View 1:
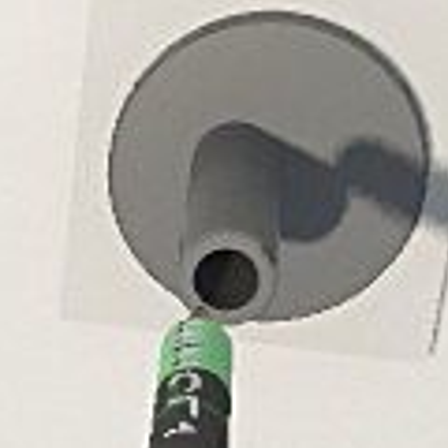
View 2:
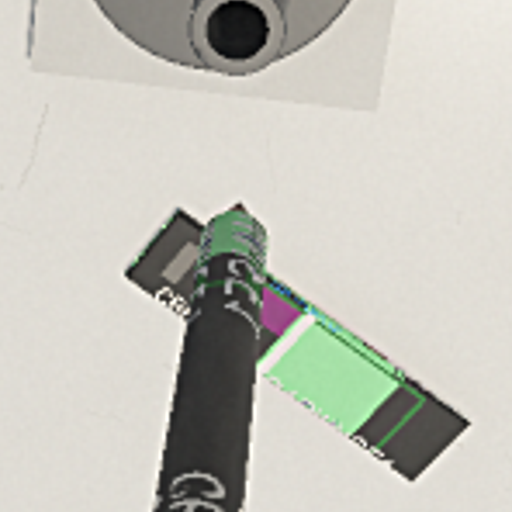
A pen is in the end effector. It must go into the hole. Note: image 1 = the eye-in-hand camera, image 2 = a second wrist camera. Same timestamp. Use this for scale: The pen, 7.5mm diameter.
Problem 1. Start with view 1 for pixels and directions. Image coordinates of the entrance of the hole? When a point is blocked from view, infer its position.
[226, 279]
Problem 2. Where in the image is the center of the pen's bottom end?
[200, 308]
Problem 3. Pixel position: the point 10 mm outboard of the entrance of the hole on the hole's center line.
[223, 308]
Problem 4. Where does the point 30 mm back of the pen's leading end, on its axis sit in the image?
[190, 428]
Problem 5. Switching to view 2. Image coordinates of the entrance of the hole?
[237, 30]
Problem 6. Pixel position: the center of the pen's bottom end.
[239, 205]
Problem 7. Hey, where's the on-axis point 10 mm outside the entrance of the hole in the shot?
[234, 52]
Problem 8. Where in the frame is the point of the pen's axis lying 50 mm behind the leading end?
[214, 392]
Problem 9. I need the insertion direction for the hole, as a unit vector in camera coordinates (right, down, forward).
[0.17, -0.41, 0.89]
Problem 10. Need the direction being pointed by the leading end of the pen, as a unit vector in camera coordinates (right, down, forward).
[0.18, -0.40, 0.90]
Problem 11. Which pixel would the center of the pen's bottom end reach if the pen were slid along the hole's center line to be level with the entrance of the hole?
[249, 103]
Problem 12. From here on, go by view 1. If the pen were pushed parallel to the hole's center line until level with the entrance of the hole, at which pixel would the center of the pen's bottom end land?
[212, 201]
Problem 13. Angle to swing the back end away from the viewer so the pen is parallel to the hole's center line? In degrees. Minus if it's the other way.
-1.1
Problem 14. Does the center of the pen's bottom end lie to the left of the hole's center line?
Yes
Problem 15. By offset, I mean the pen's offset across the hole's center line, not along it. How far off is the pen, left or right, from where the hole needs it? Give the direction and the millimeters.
2.6 mm left
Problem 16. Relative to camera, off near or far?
Near
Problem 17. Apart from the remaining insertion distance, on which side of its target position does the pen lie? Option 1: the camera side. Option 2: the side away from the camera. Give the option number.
1
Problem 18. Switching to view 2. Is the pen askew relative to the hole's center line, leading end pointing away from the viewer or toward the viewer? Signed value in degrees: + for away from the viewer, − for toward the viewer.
1.1
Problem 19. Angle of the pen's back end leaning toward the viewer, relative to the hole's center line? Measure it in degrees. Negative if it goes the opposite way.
1.1
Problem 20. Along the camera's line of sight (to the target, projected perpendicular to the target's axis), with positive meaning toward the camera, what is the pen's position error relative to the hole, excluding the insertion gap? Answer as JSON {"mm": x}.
{"mm": -10.1}
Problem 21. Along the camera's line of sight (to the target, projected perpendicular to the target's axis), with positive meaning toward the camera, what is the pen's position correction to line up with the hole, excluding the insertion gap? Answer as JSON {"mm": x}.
{"mm": 10.1}
